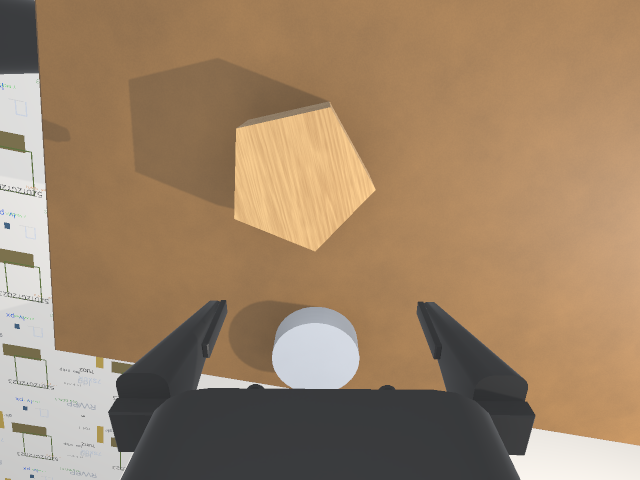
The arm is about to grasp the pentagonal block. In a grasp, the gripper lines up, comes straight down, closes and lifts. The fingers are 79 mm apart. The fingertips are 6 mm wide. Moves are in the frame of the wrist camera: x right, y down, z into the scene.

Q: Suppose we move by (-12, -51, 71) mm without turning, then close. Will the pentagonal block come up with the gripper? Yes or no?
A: Yes

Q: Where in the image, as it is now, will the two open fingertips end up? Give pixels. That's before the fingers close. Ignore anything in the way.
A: (233, 200) and (367, 201)
